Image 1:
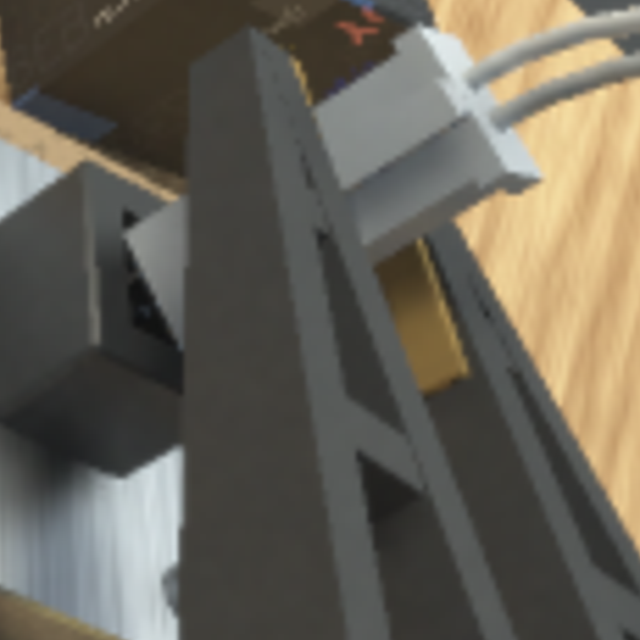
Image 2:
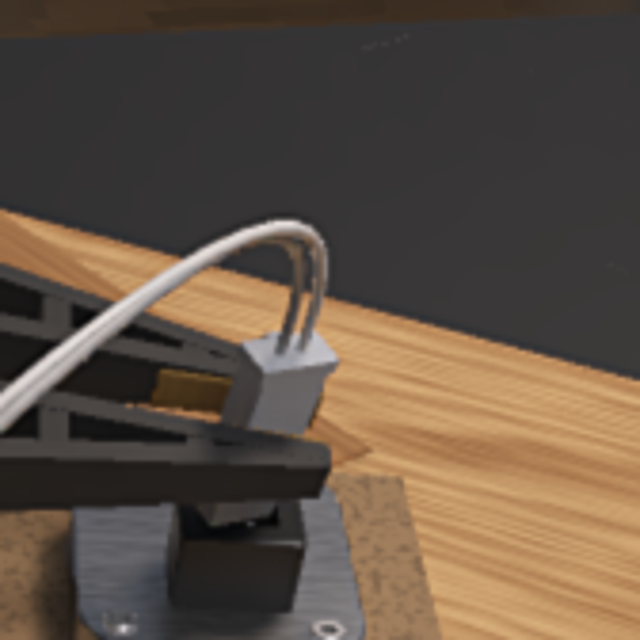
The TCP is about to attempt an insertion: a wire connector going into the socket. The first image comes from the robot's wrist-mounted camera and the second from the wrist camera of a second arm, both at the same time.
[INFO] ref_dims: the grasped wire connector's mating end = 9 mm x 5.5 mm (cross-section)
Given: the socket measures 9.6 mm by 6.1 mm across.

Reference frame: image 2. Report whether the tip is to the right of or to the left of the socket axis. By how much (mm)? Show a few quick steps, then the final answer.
Tip at (229, 508), socket at (240, 513)
Gap along the axis ≈ 0.8 mm
Pushed straight in, it lands at (228, 513)
Its miss has a component of 11.9 px to the left
Scale that way ≈ 7.9 px/mm
Offset = 11.9 / 7.9 = 1.5 mm
Answer: 1.5 mm left
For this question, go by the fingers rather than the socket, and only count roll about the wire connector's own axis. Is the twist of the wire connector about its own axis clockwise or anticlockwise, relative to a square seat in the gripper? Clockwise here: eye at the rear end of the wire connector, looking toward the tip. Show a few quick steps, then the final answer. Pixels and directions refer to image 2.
Across its tip, its midline runs from (199, 514) to (259, 502)
Square in the fingers, that would run from (195, 503) to (264, 513)
So it's rolled about 27° anticlockwise
Answer: Anticlockwise
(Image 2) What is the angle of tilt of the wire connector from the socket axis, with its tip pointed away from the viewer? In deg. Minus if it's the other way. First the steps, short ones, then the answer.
If it were straight, the wire connector would be seen about 58° from end-on
It's seen about 52° from end-on
Its rear end leans 58 - 52 = 6° toward the viewer, so its tip points away from the viewer
Answer: 6
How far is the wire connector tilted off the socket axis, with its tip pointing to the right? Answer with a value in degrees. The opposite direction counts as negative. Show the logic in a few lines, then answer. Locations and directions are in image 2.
Tip at (229, 508)
20 mm back along its center line: (277, 384)
If it were straight, that would be at (254, 370)
The difference has a component of 24.7 px to the right
At about 8.38 px/mm, that's 24.7 / 8.38 = 2.9 mm
Its rear end leans asin(2.9 / 20) = 8° that way, so its tip points to the left
Answer: -8
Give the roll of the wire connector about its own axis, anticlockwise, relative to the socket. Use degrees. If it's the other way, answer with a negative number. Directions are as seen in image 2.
27
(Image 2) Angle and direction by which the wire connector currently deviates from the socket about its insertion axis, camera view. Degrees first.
27° counterclockwise
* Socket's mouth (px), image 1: (160, 282)
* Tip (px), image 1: (170, 297)
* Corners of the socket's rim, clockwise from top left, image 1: (121, 207), (187, 241), (200, 360), (131, 325)
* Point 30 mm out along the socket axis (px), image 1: (506, 61)
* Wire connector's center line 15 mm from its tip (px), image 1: (350, 184)
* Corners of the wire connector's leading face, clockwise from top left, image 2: (189, 500), (249, 489), (270, 516), (209, 528)
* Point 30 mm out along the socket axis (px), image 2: (280, 301)
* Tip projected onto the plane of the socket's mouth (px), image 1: (163, 302)
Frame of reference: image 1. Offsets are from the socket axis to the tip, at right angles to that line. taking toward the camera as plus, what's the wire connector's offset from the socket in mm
+1.0 mm
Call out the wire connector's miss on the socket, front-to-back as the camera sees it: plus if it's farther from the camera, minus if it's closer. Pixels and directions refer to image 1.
-1.0 mm
